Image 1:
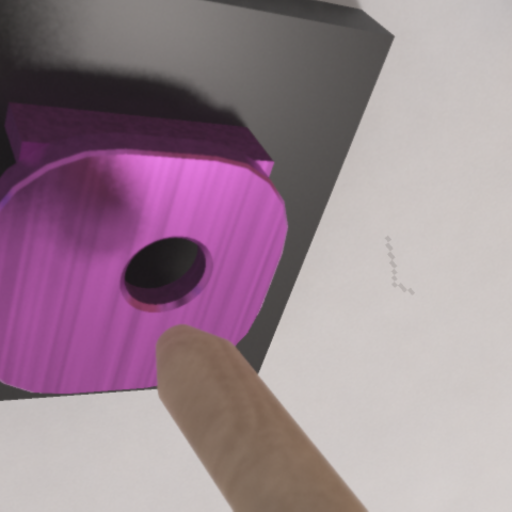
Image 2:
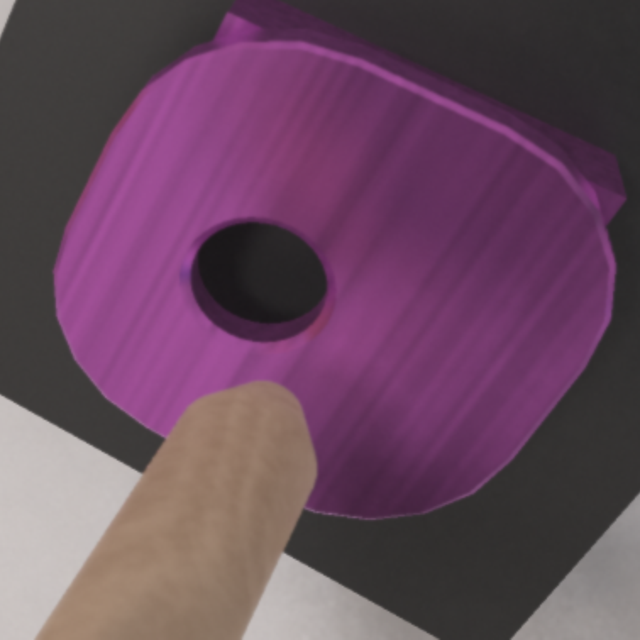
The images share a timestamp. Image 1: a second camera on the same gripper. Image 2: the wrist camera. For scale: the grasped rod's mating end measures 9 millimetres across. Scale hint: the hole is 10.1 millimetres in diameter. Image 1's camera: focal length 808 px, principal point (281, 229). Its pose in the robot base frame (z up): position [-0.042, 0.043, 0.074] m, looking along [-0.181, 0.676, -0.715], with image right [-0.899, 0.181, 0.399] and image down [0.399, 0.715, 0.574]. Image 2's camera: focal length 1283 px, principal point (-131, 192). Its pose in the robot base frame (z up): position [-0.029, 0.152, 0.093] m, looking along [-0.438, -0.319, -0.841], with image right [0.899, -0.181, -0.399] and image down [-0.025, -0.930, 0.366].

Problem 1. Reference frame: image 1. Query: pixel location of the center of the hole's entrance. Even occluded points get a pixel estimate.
(167, 275)
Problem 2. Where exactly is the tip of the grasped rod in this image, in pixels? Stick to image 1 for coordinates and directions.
(175, 342)
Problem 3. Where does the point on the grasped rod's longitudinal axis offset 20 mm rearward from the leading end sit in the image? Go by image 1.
(274, 478)
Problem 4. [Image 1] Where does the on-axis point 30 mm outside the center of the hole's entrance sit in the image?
(264, 475)
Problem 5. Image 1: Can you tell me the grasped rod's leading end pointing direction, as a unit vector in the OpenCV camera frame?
[-0.52, -0.50, 0.69]
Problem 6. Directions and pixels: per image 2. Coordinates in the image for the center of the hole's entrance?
(256, 287)
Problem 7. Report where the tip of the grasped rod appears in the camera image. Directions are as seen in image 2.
(268, 410)
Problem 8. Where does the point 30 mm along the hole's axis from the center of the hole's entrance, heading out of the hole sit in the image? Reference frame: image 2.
(178, 516)
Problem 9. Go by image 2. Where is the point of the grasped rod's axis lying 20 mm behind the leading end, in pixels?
(164, 595)
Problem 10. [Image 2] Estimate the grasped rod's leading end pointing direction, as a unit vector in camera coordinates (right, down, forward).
[0.52, -0.38, 0.76]
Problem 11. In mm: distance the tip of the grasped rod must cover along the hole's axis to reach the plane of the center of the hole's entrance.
13 mm
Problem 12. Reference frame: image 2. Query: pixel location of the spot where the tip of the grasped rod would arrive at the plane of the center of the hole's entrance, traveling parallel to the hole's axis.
(292, 323)
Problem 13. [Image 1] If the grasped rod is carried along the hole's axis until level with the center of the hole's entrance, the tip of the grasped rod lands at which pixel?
(141, 266)
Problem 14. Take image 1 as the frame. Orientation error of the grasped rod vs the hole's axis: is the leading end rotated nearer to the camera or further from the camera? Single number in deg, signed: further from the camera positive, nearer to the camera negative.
1
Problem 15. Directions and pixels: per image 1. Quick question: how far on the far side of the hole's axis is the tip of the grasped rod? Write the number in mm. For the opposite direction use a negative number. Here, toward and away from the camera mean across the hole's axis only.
-3
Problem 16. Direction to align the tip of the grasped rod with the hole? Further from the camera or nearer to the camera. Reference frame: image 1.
further
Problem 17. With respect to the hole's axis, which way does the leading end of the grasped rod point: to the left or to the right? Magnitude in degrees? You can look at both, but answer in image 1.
left, 8°
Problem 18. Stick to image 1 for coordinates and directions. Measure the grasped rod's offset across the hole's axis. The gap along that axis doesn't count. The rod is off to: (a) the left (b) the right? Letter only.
a
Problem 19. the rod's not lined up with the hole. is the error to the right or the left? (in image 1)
to the left
